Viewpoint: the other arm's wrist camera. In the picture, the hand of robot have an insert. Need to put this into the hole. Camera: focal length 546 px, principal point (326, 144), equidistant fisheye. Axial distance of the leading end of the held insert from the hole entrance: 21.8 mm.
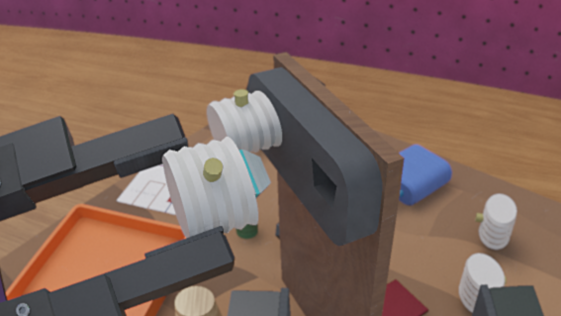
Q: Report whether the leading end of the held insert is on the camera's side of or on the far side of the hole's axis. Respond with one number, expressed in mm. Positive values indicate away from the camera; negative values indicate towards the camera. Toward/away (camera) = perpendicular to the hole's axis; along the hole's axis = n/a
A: -7.7
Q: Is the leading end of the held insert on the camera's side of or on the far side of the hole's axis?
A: camera's side
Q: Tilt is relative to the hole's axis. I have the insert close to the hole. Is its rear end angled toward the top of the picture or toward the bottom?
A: Top
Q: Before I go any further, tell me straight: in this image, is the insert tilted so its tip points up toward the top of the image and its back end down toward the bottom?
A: No
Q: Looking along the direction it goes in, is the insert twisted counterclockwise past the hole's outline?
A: No.
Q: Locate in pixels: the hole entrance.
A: (323, 184)
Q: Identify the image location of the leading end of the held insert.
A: (263, 174)
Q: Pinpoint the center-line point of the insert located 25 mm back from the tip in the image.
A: (189, 193)
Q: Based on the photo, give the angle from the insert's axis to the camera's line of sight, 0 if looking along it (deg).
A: 71°
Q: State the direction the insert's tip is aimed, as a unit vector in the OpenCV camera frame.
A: [0.87, -0.22, 0.43]
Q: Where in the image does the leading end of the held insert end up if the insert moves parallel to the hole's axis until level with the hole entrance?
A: (323, 156)
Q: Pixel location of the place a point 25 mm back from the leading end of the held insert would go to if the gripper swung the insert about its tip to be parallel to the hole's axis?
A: (189, 196)
